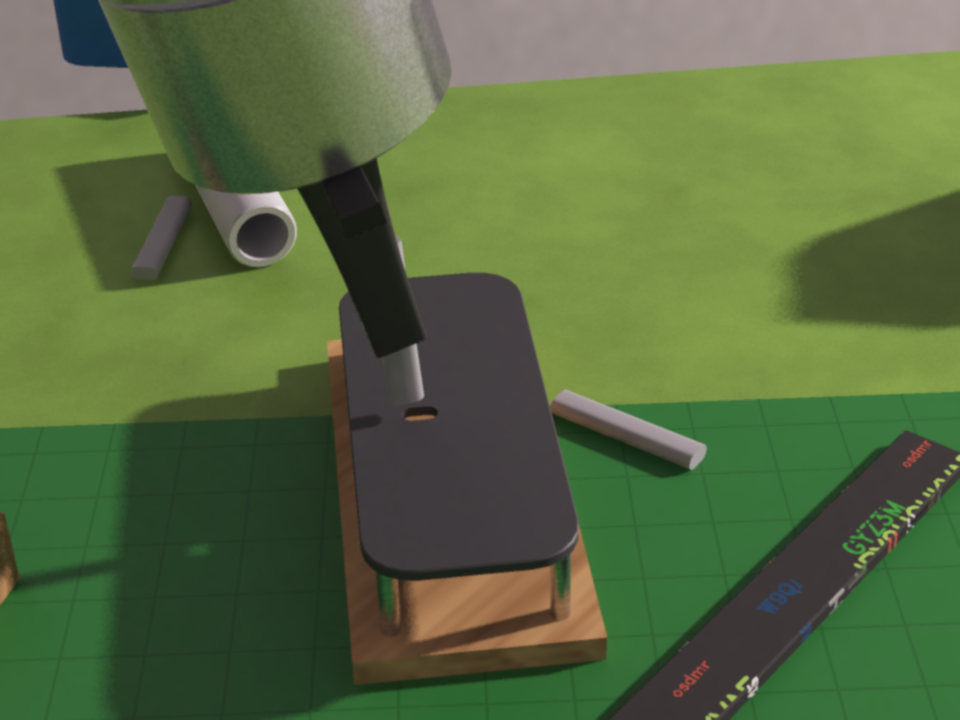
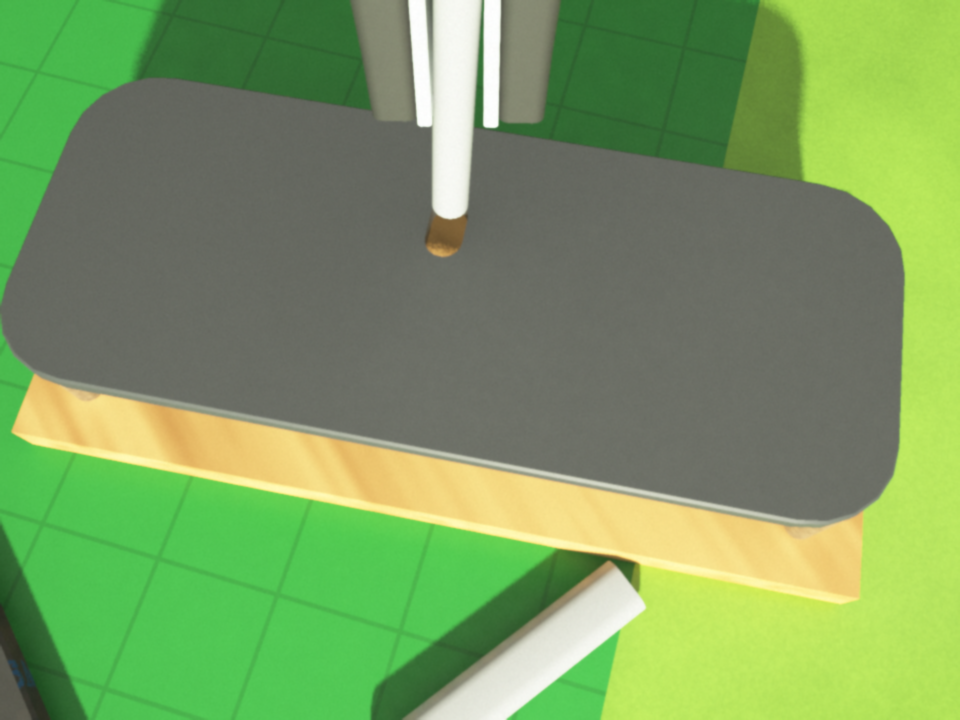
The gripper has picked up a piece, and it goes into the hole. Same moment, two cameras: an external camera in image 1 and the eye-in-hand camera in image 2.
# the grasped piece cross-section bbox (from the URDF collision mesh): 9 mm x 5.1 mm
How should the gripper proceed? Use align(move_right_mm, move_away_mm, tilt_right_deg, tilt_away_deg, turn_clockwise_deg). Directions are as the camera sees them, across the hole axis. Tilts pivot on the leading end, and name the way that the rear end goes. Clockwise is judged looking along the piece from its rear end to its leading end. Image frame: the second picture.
align(-1.0, -3.0, -3, -4, 10)
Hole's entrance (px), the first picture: (419, 413)
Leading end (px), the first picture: (406, 398)
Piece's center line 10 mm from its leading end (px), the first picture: (401, 365)
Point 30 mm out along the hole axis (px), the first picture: (414, 316)
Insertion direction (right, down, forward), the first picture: [0.02, 0.82, 0.57]
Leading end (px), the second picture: (450, 191)
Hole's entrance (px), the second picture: (446, 227)
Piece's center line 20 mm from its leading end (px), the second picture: (454, 96)
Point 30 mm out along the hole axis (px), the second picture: (436, 100)
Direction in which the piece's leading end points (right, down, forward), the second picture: [-0.05, 0.41, 0.91]
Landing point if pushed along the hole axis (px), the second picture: (451, 209)
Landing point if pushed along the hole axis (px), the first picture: (407, 413)

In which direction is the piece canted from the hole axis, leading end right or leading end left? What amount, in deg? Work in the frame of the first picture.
4 degrees right

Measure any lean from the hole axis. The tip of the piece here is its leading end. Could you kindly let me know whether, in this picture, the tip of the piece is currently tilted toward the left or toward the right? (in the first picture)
The tip is tilted toward the right.
